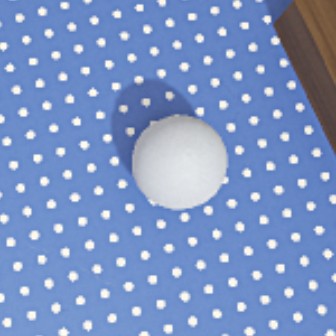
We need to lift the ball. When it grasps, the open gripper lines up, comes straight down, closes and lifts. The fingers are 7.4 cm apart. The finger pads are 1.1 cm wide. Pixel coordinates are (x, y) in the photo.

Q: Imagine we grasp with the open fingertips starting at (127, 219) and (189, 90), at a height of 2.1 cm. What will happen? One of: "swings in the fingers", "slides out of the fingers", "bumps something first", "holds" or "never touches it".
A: holds
